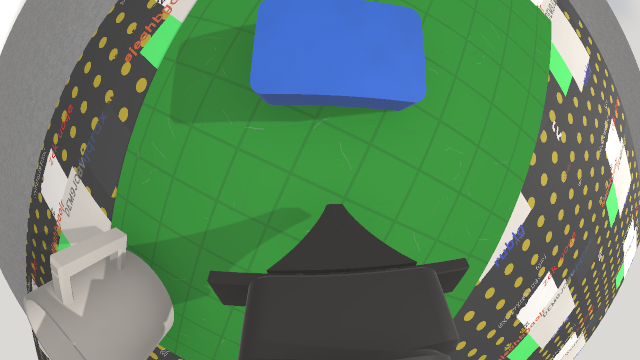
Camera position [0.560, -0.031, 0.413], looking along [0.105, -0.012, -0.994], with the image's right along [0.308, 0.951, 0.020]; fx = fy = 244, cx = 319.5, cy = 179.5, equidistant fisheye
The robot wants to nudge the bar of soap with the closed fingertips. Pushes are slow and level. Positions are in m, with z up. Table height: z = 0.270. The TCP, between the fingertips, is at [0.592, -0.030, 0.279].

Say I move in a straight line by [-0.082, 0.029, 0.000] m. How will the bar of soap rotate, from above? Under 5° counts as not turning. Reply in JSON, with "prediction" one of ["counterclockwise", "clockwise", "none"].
{"prediction": "none"}

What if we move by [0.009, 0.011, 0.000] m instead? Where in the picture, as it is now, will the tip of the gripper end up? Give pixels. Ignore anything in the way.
[357, 217]

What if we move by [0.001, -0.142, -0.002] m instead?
[147, 263]

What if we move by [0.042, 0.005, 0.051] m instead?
[383, 319]
